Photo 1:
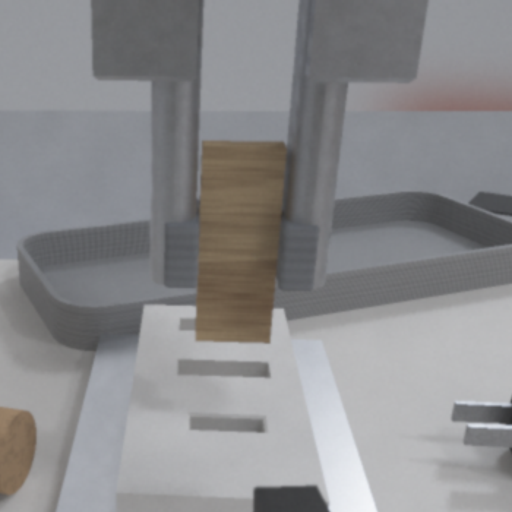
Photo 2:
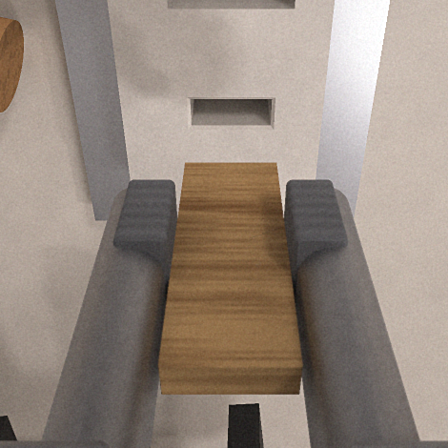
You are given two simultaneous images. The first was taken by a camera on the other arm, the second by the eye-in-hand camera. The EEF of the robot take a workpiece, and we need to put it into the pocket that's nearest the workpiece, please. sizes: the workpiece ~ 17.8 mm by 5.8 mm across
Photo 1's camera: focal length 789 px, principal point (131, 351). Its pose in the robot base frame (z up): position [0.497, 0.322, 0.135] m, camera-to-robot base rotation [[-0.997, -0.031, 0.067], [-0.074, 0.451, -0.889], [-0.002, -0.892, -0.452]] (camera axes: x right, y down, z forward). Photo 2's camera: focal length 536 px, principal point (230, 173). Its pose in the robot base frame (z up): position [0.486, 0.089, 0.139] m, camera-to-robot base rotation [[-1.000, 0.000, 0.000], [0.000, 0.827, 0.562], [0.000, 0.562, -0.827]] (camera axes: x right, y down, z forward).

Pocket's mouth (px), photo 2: (231, 113)
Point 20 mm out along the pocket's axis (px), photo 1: (231, 353)
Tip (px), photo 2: (230, 174)
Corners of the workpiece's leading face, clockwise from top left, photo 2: (184, 162), (276, 162), (275, 186), (186, 186)
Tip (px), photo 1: (232, 337)
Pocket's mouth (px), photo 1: (226, 422)
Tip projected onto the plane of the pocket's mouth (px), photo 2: (230, 115)
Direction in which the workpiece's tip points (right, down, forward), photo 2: [0.00, -0.56, 0.83]
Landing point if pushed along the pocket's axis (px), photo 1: (226, 423)
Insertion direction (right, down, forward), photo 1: [0.00, 0.89, 0.45]
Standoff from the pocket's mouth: 25 mm

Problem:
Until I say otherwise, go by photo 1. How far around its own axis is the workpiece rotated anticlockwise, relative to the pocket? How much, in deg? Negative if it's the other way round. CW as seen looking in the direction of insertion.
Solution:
0
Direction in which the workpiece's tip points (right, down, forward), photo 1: [0.00, 0.89, 0.45]
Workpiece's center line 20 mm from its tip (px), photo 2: (230, 242)
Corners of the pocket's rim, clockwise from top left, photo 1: (189, 414), (263, 416), (265, 431), (189, 428)
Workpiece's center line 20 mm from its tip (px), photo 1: (236, 259)
